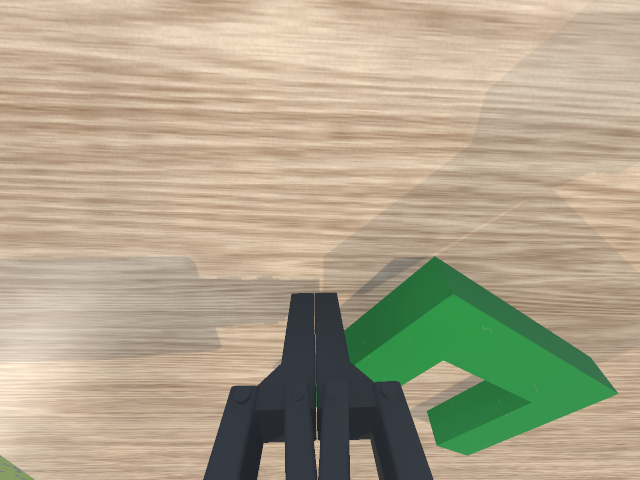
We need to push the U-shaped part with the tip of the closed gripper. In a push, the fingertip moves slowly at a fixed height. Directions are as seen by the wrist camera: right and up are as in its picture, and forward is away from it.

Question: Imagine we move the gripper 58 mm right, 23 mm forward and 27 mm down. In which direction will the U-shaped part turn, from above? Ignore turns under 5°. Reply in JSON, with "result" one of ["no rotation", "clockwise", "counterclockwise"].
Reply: {"result": "no rotation"}

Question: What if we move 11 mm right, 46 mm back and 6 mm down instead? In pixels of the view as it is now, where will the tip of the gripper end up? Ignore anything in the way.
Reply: (353, 377)

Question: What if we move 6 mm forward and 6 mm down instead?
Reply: (314, 322)

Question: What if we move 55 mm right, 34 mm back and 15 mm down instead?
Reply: (501, 387)

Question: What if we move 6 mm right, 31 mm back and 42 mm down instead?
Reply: (333, 475)
